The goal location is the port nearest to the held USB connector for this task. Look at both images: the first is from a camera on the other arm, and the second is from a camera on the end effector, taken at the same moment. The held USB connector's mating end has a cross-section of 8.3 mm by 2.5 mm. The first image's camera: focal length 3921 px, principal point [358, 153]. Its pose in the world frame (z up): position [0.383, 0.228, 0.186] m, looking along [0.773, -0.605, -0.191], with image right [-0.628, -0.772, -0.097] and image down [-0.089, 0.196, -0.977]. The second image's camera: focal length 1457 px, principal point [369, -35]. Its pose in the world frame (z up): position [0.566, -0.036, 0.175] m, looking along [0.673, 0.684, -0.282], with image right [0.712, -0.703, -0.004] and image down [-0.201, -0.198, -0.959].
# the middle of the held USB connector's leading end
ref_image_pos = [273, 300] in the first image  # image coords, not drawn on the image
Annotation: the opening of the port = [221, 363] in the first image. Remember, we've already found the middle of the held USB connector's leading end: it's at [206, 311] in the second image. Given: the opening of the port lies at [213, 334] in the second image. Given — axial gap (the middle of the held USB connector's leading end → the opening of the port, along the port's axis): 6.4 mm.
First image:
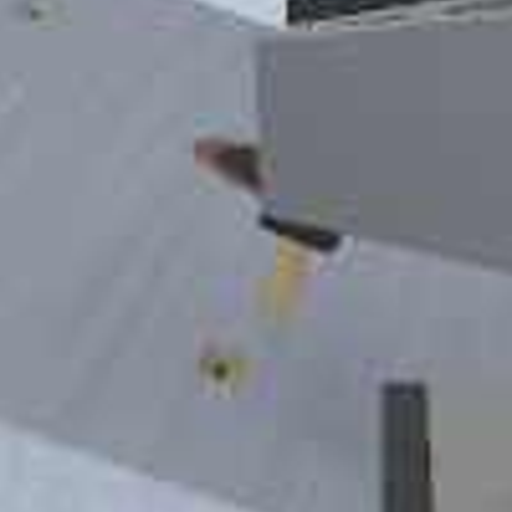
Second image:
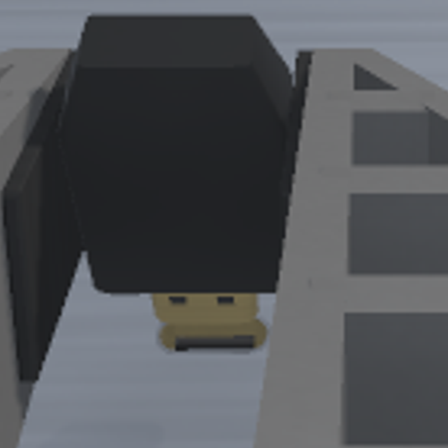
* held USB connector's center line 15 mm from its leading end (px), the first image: [340, 129]
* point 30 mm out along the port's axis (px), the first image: [341, 16]
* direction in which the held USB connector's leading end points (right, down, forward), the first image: [-0.36, 0.91, 0.22]
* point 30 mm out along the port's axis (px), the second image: [183, 83]
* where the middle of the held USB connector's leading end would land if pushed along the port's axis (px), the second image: [212, 357]
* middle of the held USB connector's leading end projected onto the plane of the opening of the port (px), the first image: [247, 372]
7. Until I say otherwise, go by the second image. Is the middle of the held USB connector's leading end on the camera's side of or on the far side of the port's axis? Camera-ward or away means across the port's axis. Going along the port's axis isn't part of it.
camera's side
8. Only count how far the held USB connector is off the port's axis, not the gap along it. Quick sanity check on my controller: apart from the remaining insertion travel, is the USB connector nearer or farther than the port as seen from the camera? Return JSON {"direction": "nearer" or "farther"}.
{"direction": "nearer"}
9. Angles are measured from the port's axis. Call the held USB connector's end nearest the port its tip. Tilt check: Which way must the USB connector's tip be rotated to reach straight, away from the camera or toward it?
The tip must be rotated 2° toward the camera.
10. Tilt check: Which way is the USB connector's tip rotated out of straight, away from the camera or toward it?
The tip is rotated 2° away from the camera.
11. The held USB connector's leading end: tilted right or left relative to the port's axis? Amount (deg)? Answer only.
1° right
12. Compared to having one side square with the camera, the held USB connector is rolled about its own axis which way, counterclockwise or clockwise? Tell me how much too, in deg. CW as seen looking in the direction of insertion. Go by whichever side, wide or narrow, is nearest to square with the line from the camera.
12° clockwise
